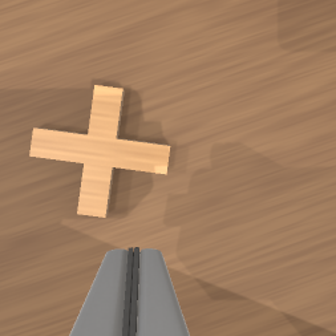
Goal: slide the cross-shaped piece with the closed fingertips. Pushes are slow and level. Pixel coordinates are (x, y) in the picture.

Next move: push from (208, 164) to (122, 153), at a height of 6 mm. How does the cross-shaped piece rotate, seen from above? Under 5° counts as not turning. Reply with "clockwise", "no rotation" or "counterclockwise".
no rotation
